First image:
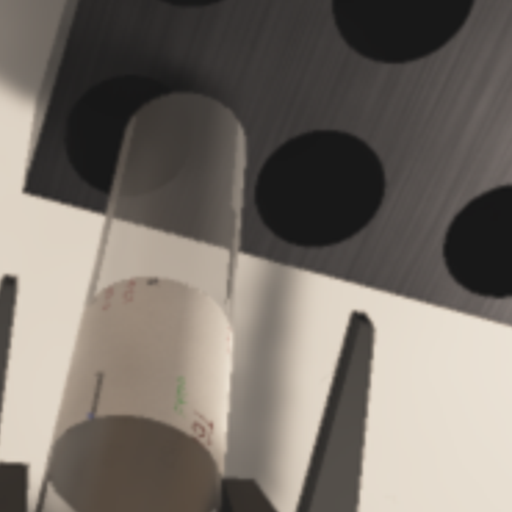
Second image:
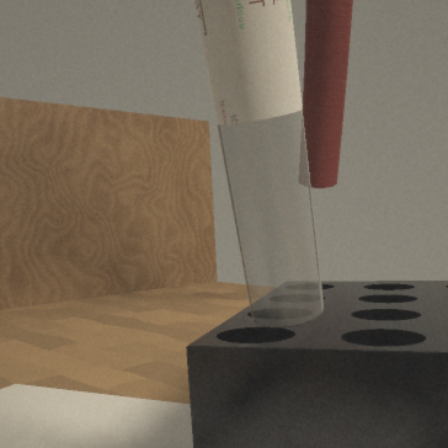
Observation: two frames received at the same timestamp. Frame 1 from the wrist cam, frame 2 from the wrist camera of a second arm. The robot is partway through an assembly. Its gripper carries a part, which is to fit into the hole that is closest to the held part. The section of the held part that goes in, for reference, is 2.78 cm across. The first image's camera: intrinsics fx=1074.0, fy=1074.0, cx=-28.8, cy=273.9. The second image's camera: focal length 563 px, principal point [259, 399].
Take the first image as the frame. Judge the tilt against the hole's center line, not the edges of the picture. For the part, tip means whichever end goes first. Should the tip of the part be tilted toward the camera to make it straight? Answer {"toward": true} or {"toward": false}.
{"toward": false}
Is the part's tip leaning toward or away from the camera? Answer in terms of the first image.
It's leaning toward the camera.
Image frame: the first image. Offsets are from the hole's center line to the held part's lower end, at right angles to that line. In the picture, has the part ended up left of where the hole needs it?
No
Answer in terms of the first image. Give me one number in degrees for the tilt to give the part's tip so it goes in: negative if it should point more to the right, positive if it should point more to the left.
+10.3°
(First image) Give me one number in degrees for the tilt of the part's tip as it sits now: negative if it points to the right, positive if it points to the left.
-10.3°
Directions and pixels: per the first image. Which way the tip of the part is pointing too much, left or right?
It points too much to the right.
